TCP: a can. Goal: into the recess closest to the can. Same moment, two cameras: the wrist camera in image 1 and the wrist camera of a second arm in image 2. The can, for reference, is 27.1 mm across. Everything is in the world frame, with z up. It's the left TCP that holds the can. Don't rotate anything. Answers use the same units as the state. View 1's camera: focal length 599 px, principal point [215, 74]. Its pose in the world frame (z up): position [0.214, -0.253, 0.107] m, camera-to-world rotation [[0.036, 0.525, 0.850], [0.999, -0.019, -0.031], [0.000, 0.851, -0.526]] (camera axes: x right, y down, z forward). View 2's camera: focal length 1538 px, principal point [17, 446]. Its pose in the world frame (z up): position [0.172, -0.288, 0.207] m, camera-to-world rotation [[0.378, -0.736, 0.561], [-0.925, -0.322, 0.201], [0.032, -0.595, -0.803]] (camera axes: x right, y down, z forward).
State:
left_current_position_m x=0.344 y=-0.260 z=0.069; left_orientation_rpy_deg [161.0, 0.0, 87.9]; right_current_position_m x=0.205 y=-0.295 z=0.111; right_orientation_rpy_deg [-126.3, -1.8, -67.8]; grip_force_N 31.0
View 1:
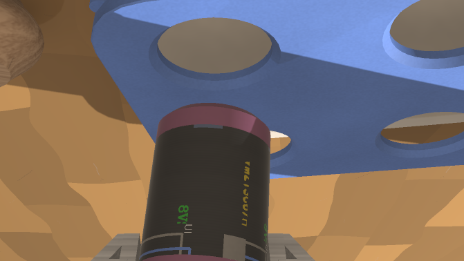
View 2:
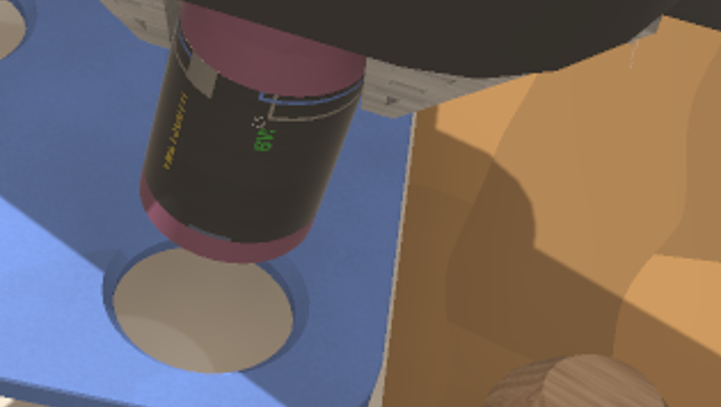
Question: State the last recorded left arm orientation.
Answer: [161.0, 0.0, 87.9]
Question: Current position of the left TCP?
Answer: x=0.344 y=-0.260 z=0.069
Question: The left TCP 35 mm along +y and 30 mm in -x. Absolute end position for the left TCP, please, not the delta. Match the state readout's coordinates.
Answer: x=0.314 y=-0.225 z=0.069
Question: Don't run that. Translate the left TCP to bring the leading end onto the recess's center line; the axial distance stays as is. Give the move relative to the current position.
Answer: x=-0.001 y=0.000 z=0.000
